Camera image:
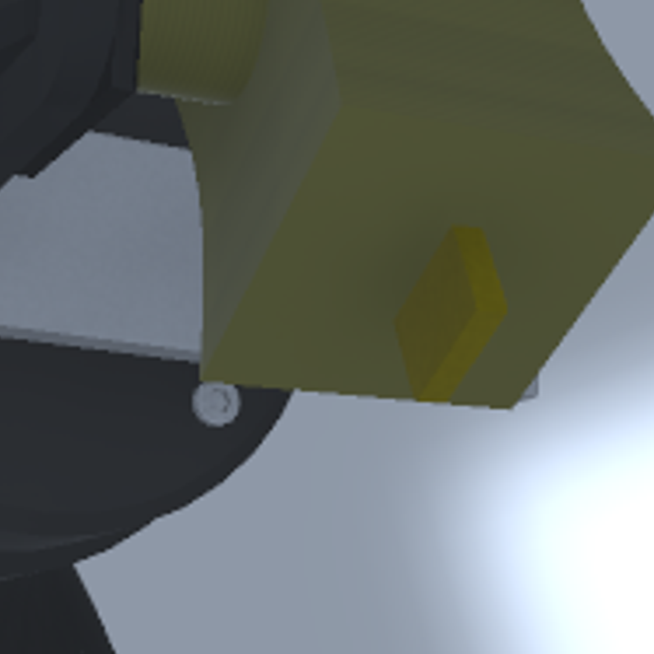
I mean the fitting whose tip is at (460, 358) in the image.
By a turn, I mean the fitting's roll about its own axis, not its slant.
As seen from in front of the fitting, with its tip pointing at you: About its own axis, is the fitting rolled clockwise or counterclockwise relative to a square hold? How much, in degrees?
3 degrees counterclockwise

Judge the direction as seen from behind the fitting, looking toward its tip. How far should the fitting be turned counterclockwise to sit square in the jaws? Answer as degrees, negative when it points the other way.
3

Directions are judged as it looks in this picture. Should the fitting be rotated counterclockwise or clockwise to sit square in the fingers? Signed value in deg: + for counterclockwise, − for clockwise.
-3
